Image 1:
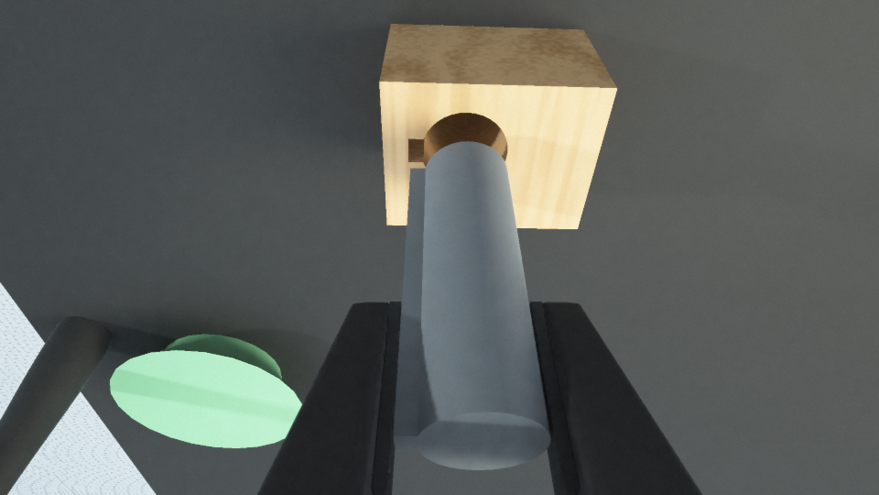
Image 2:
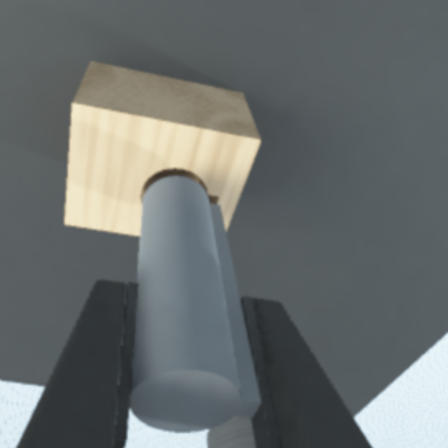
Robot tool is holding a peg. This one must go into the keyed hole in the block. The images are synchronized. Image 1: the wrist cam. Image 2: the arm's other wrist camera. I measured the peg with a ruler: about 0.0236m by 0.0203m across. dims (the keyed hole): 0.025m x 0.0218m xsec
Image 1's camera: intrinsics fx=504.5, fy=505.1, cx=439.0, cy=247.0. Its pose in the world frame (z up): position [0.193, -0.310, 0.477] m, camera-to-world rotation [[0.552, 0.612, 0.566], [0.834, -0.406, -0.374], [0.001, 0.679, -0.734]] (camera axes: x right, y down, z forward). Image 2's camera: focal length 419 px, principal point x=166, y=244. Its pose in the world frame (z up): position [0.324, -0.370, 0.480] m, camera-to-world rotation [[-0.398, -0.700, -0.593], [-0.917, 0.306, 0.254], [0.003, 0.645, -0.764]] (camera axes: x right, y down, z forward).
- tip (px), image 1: x=465, y=176
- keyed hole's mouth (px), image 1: x=464, y=152
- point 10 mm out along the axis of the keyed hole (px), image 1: x=466, y=174
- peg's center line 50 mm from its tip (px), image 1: x=477, y=352
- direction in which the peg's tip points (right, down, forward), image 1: [0.00, -0.71, 0.71]
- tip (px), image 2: x=175, y=205
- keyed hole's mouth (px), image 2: x=174, y=197
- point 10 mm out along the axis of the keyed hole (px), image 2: x=174, y=216
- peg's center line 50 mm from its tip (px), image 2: x=181, y=334
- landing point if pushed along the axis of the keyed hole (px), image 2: x=175, y=191
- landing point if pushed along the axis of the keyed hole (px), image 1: x=464, y=159

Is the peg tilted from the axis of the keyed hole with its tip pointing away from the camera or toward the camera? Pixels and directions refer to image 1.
toward

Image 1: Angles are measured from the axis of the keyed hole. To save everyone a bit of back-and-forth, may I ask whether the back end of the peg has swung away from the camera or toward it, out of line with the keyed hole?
Away

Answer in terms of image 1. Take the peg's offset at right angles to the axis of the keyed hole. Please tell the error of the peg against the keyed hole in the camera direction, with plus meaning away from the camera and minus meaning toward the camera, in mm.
+2.2 mm

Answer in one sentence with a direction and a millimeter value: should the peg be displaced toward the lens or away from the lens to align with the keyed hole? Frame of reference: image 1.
It should be displaced 2.2 mm toward the lens.

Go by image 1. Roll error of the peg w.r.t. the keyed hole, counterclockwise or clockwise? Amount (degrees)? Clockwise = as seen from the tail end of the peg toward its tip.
counterclockwise, 2°

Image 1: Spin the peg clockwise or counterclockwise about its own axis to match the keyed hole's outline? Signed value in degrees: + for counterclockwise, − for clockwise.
-2
